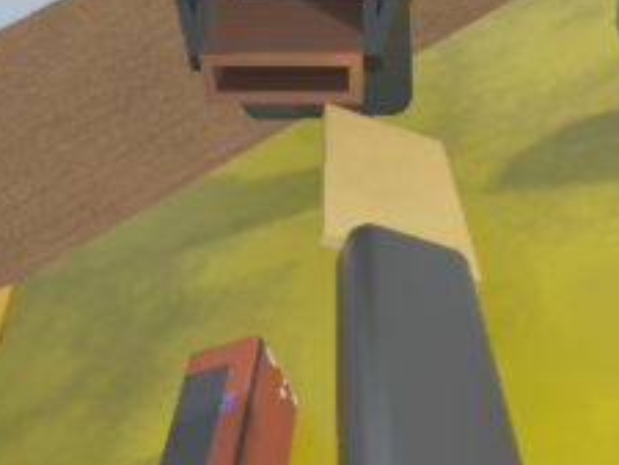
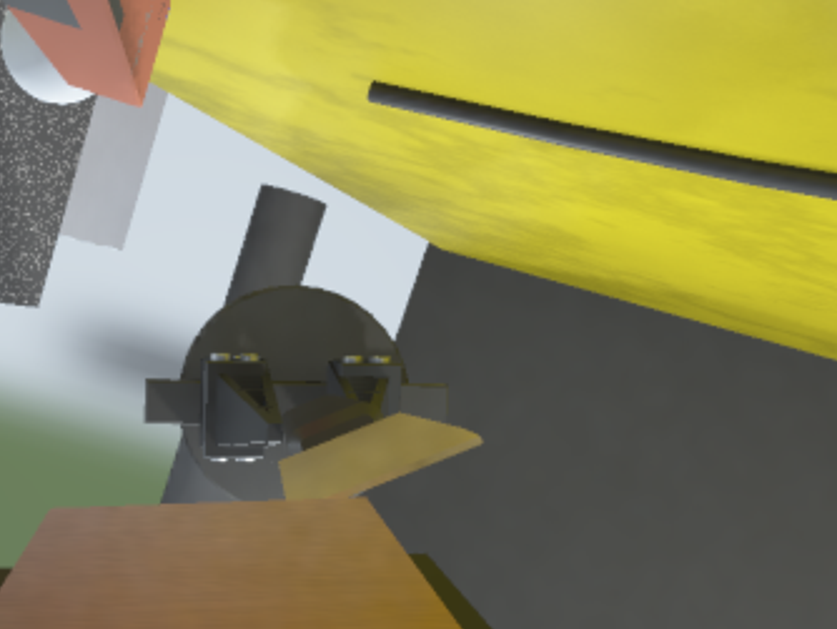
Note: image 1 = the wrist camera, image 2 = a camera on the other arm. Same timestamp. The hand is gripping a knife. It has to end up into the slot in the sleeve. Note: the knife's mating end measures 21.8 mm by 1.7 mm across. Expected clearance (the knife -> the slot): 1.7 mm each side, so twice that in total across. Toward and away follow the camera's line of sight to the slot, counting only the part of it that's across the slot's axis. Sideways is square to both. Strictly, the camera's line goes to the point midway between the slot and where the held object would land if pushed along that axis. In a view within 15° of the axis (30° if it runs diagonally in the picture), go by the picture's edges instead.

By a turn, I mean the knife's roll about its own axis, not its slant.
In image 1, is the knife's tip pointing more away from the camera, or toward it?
Away

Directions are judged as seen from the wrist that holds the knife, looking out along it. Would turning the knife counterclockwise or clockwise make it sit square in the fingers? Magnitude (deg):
23 degrees counterclockwise

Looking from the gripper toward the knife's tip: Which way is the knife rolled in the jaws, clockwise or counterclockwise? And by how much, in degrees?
23 degrees clockwise

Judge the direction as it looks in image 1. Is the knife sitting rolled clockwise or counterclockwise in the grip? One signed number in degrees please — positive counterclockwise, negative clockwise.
-23

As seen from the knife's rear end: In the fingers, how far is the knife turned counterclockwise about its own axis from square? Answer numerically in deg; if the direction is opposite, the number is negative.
-23
